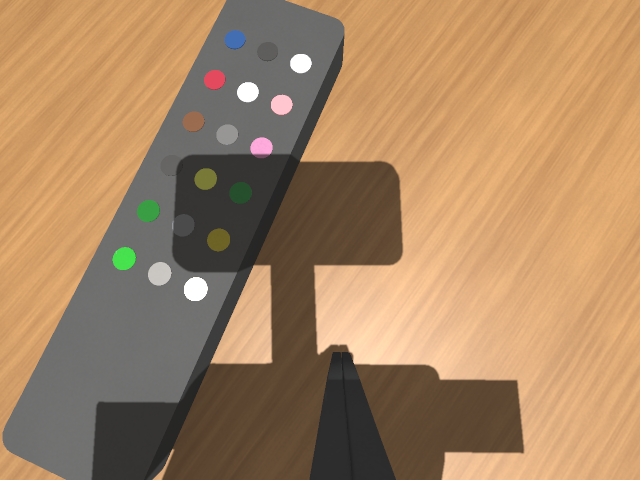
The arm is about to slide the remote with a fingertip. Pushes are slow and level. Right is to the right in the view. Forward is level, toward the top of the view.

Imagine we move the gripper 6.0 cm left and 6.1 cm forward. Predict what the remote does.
It slides along with almost no turn.

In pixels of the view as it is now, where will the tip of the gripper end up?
(167, 177)
